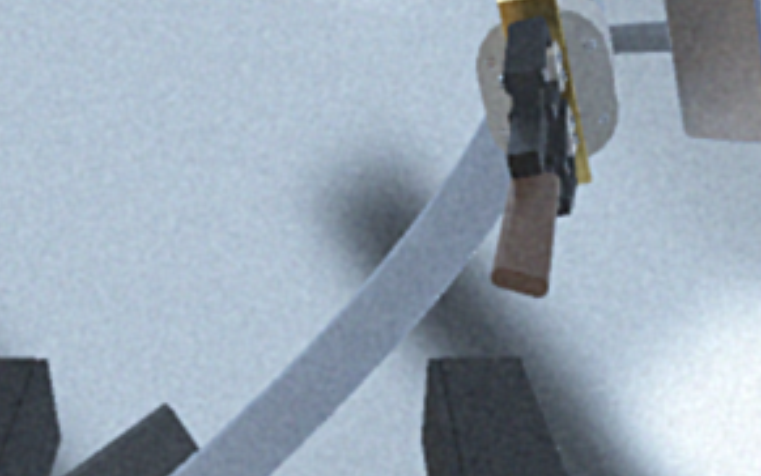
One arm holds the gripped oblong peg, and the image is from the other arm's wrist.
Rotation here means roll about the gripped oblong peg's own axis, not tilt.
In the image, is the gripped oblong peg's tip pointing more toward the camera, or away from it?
toward
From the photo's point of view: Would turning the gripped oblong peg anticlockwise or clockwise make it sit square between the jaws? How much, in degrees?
anticlockwise, 26°
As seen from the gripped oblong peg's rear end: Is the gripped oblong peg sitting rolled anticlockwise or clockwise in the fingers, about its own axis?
anticlockwise
